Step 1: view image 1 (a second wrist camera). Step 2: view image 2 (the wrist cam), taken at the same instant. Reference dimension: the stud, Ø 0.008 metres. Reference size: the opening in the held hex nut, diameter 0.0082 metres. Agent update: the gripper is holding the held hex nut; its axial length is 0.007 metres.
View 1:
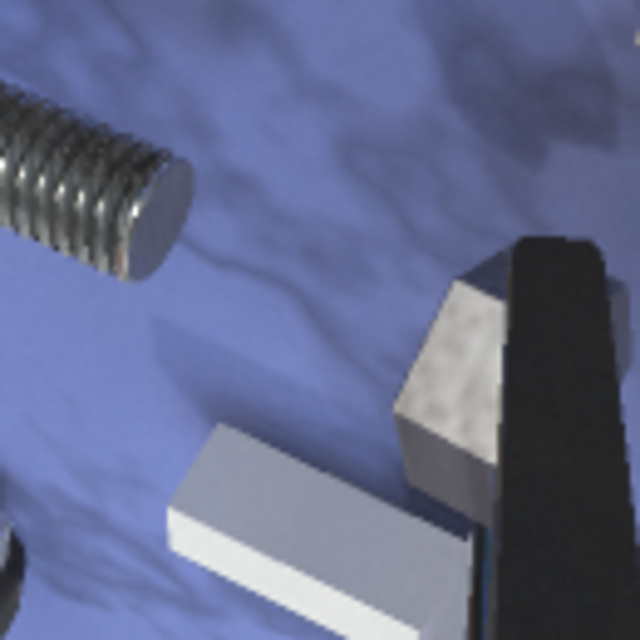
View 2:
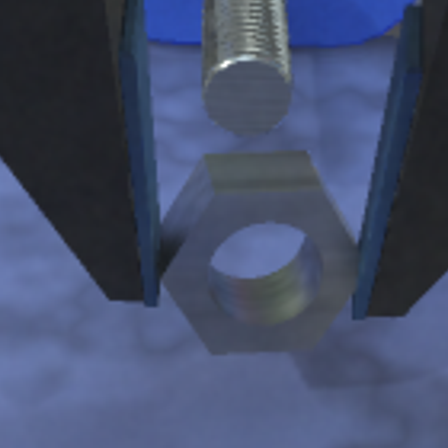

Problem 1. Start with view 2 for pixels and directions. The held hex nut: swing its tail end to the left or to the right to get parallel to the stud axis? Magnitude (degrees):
Left, 7°
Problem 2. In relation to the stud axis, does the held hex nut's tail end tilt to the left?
No
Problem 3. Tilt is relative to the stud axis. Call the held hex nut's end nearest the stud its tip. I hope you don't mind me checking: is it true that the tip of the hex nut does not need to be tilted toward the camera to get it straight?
No
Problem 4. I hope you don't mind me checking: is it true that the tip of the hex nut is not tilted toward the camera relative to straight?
Yes
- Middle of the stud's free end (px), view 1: (162, 222)
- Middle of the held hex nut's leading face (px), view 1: (463, 355)
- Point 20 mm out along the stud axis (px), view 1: (478, 361)
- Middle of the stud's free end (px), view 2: (247, 98)
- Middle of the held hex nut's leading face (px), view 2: (251, 230)
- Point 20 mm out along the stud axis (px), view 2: (252, 237)
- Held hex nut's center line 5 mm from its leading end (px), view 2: (261, 262)
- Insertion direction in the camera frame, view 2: [0.01, -0.66, 0.75]
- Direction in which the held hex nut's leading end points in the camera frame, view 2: [-0.11, -0.55, 0.83]
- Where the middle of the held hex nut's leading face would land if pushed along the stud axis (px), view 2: (246, 98)
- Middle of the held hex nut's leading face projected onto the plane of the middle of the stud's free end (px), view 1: (162, 222)
